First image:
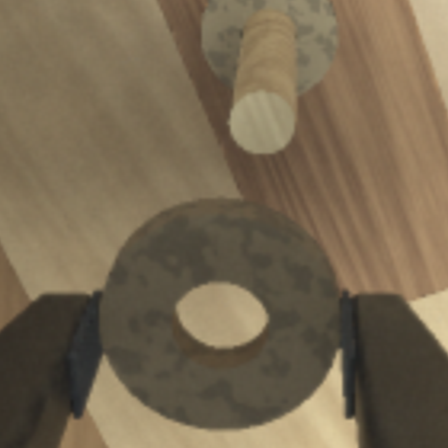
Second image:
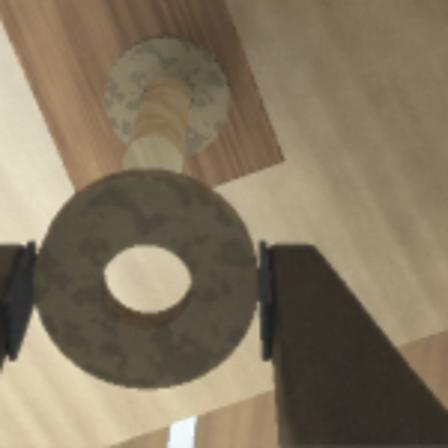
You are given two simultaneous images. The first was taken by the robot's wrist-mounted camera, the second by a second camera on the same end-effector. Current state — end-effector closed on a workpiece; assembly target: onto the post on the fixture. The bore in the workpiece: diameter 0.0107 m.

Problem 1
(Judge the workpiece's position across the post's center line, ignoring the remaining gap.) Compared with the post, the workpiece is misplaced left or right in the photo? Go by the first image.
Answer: Left

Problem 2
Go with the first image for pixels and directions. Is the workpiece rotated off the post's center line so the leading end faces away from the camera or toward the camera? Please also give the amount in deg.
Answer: 0.8° away

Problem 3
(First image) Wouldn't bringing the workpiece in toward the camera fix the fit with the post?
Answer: Yes

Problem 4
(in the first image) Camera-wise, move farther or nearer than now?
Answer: Nearer

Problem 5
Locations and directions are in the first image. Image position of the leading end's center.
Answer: (223, 305)

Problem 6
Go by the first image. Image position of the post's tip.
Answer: (262, 123)

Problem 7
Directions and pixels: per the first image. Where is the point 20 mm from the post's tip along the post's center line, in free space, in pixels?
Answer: (258, 168)

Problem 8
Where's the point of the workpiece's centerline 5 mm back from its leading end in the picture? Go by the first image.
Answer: (220, 325)

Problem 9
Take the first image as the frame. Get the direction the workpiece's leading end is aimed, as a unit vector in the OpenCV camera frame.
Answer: [-0.01, -0.40, 0.92]

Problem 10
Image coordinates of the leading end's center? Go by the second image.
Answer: (148, 272)

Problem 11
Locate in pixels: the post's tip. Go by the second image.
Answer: (152, 164)

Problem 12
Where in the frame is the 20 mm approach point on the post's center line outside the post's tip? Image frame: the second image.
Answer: (145, 198)

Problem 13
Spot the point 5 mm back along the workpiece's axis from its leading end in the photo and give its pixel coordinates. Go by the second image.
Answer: (146, 287)

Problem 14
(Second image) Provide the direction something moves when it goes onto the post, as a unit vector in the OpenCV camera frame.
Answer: [-0.02, -0.29, 0.96]

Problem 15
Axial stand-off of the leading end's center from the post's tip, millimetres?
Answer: 58.6 mm

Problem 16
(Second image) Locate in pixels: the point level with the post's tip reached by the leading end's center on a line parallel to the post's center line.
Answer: (169, 152)

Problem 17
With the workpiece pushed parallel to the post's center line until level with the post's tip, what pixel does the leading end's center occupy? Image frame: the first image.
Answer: (243, 136)

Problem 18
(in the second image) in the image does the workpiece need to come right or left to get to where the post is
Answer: left
